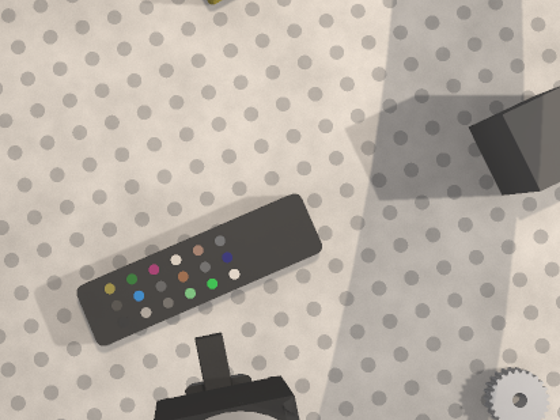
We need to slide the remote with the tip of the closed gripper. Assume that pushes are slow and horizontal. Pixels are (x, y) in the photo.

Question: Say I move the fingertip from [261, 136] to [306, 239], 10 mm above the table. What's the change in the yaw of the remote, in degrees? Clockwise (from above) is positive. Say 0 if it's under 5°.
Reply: 20
